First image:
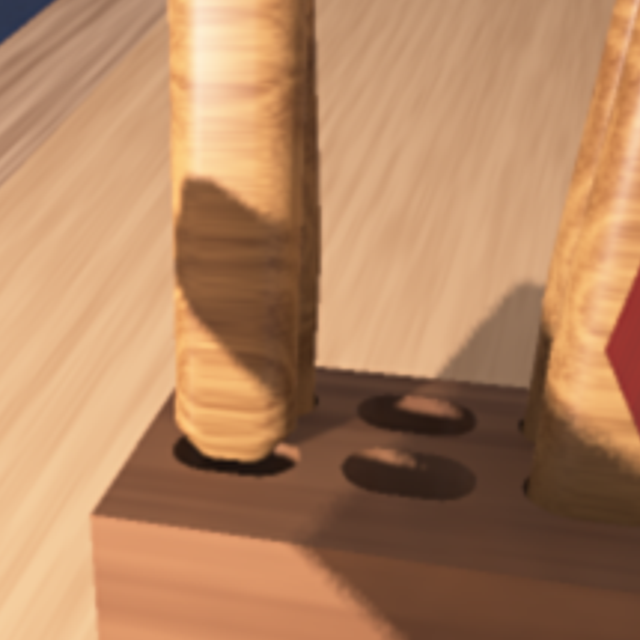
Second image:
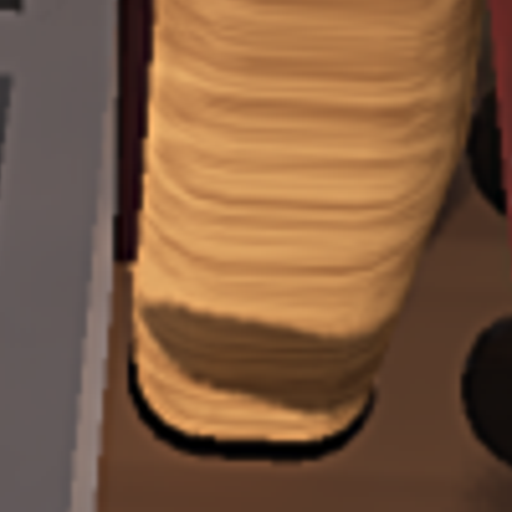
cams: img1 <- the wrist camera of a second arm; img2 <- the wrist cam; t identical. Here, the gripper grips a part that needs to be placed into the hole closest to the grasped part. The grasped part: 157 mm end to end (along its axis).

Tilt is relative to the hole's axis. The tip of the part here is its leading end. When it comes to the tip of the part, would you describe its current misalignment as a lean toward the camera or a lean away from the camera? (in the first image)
Toward
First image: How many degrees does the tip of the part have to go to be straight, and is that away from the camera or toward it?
6°, away from the camera
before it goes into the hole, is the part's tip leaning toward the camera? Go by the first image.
yes
